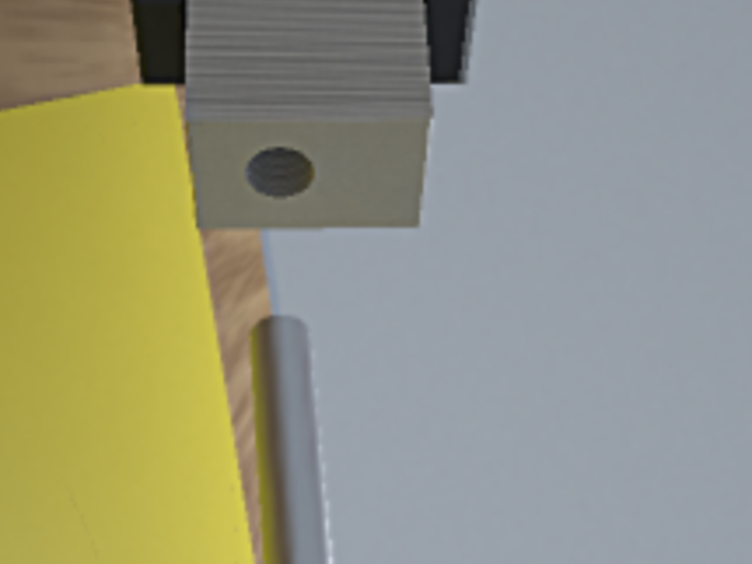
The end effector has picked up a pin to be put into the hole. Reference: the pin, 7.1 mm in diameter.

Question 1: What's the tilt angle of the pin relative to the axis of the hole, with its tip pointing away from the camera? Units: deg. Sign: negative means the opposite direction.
6
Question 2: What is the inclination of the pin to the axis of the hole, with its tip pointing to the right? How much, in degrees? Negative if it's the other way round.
-2
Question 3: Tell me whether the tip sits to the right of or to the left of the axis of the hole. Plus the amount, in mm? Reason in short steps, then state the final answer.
Tip at (279, 336), hole at (279, 173)
Gap along the axis ≈ 30.1 mm
Pushed straight in, it lands at (275, 137)
Its miss has a component of 3.4 px to the left
Scale that way ≈ 7.94 px/mm
Offset = 3.4 / 7.94 = 0.4 mm
Answer: Left, 0.4 mm
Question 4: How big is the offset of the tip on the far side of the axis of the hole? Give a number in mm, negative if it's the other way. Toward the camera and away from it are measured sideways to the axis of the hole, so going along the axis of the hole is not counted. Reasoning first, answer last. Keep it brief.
Tip at (279, 336), hole at (279, 173)
Gap along the axis ≈ 30.1 mm
Pushed straight in, it lands at (275, 137)
Its miss has a component of 35.5 px nearer to the camera
Scale that way ≈ 5.77 px/mm
Offset = 35.5 / 5.77 = 6.2 mm
Answer: -6.2
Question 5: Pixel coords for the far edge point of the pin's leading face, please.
(280, 357)
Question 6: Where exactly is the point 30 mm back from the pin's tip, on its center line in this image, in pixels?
(296, 551)
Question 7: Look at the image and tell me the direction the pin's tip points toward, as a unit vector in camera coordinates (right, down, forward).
[-0.08, -0.85, 0.52]
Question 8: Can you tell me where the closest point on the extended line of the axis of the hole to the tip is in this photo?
(284, 367)
